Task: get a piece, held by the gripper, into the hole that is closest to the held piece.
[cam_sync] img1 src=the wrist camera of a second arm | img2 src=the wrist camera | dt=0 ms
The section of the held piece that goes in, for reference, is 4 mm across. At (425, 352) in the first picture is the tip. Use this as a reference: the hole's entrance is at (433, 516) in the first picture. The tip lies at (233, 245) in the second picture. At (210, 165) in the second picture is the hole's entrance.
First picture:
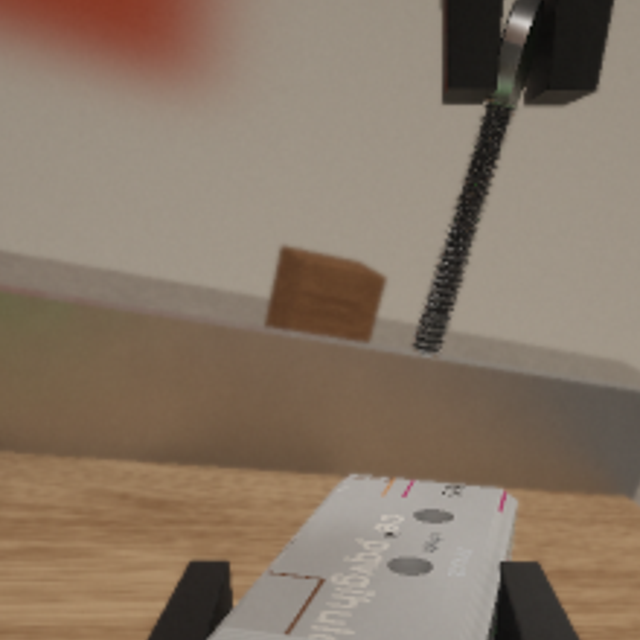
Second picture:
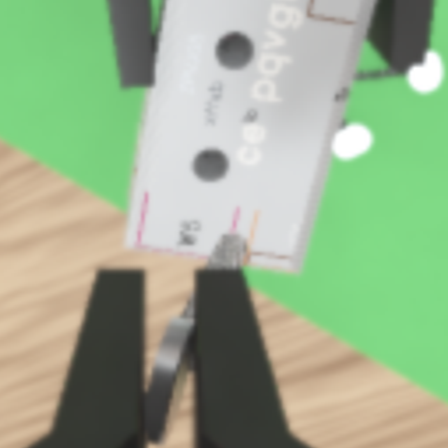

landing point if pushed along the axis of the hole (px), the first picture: (416, 509)
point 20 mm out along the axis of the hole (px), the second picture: (215, 229)
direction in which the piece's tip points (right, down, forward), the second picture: [0.28, -0.48, 0.83]

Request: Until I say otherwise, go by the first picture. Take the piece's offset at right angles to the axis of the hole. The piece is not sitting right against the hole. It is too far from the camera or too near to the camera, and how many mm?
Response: Too far from the camera, by 2.2 mm.

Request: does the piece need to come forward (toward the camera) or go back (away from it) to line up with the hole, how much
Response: forward, 2.2 mm
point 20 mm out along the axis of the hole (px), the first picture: (443, 357)

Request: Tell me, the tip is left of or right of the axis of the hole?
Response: left

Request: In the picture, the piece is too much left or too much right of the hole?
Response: Too much left
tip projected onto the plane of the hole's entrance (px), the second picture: (225, 180)
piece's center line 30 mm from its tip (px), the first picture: (510, 73)

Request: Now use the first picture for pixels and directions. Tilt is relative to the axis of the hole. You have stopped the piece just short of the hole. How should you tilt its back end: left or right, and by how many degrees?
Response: Left, 14°
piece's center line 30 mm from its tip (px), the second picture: (173, 373)

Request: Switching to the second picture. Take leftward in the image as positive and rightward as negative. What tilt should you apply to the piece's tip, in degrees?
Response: 14°
